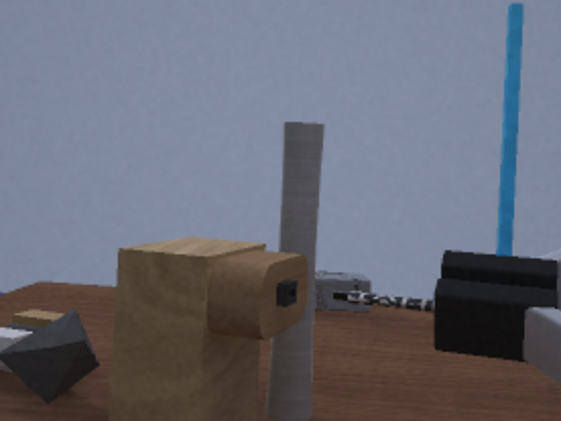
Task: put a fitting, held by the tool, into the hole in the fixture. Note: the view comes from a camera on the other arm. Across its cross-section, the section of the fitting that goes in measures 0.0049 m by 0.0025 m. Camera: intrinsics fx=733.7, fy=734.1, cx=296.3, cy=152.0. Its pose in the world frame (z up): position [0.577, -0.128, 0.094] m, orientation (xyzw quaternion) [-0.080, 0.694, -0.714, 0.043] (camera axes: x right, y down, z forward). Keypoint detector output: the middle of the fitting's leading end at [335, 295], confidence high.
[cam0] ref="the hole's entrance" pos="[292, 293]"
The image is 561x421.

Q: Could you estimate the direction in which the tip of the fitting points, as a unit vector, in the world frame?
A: [0.99, -0.14, 0.01]

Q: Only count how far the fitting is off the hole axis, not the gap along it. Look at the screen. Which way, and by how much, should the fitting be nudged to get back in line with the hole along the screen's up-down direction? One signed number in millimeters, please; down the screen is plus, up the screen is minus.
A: +1.0 mm

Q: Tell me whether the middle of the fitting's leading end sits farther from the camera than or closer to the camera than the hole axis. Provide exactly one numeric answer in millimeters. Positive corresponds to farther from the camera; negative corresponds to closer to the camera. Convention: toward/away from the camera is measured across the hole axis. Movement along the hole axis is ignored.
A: 7.8

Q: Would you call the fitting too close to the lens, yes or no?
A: No

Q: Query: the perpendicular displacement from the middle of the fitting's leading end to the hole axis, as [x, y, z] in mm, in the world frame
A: [1.1, 7.7, 0.4]

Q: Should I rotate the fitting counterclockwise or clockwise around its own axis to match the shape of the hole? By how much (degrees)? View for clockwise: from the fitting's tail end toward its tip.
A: Unclear from this view: probably between 37.0 degrees clockwise and 24.0 degrees counterclockwise. A closer look or another angle would help.

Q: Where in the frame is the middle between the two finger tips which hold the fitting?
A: [439, 298]

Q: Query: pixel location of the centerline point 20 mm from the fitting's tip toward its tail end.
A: [396, 302]

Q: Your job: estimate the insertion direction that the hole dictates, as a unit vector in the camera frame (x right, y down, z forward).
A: [-0.95, -0.04, 0.31]

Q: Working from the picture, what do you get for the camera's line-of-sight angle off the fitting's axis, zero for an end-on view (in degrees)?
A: 75.8

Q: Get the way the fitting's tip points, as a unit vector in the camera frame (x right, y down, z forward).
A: [-0.95, -0.05, 0.31]

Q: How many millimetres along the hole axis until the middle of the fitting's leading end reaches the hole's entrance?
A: 11.9 mm

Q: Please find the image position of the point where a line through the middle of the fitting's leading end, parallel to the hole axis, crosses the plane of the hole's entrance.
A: [299, 291]
